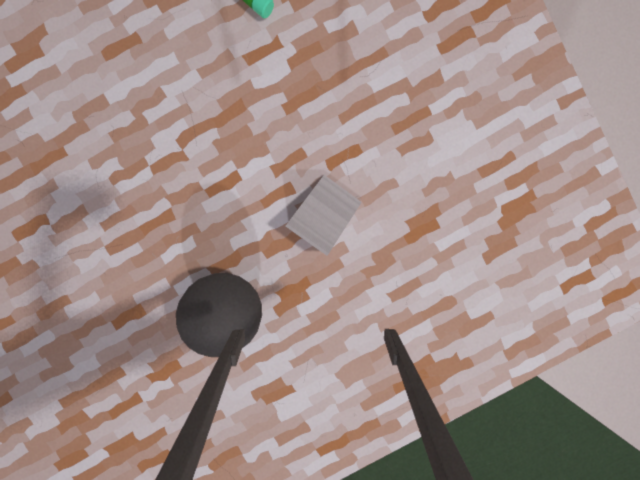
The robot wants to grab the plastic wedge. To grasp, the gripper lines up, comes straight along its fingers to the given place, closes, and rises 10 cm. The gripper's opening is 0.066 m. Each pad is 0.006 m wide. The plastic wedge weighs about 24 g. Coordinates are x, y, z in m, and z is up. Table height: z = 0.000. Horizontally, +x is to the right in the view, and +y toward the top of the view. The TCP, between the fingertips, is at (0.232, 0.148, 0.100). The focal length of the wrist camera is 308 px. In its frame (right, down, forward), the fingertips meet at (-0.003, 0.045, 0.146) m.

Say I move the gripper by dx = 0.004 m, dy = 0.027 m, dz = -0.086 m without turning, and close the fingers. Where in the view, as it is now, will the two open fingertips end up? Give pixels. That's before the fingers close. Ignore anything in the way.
(275, 253) and (364, 253)

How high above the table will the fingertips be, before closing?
0.014 m

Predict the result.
A finger catches its edge, and pushes it aside.

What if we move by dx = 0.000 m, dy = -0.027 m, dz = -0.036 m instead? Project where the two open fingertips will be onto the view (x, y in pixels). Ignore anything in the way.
(259, 353) and (369, 353)

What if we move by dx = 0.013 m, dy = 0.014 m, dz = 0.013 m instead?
(268, 313) and (420, 313)

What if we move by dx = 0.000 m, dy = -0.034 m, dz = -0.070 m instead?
(268, 341) and (360, 341)

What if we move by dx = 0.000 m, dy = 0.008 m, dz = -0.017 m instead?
(252, 306) and (376, 306)
